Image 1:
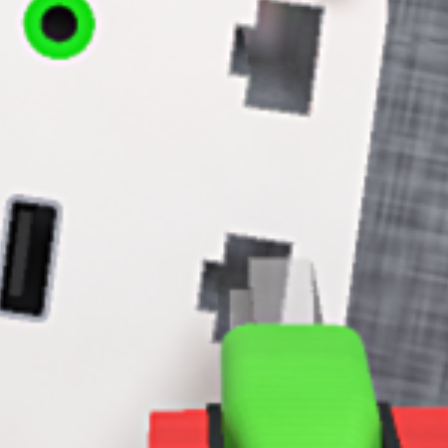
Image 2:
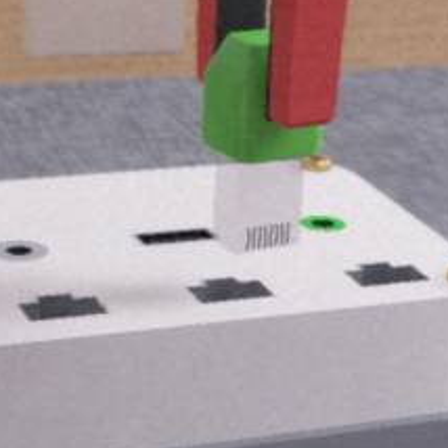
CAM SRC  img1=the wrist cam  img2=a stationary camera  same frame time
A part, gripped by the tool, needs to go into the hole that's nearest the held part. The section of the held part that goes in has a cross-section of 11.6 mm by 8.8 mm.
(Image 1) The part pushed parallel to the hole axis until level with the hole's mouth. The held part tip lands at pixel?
(275, 270)
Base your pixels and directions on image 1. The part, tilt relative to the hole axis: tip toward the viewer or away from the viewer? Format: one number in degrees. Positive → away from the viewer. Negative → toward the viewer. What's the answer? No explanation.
0
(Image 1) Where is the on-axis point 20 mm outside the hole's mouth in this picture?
(264, 404)
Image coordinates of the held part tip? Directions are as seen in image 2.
(256, 243)
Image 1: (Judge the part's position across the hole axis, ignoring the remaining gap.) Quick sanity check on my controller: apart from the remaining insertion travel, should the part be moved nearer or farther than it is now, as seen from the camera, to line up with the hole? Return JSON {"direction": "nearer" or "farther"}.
{"direction": "farther"}
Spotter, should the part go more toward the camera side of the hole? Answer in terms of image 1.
No
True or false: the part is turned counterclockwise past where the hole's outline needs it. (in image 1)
True
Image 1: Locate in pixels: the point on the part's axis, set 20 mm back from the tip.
(297, 434)
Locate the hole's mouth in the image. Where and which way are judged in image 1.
(252, 292)
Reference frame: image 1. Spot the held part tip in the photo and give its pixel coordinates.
(282, 312)
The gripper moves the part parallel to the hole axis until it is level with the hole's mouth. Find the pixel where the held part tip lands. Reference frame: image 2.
(253, 295)
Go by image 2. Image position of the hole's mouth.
(230, 291)
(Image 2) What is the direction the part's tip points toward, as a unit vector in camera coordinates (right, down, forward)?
[-0.05, 0.96, 0.27]
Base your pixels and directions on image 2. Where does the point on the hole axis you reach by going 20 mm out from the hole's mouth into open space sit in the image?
(236, 168)
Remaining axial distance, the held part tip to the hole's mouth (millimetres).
8 mm
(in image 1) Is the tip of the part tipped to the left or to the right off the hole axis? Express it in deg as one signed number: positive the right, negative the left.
1
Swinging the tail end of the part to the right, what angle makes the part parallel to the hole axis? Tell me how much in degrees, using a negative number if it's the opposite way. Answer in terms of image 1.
1
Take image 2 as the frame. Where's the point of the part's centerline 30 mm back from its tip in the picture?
(265, 51)
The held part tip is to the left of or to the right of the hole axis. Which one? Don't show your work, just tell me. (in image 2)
Right
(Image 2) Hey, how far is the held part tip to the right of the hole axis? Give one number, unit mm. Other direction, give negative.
4
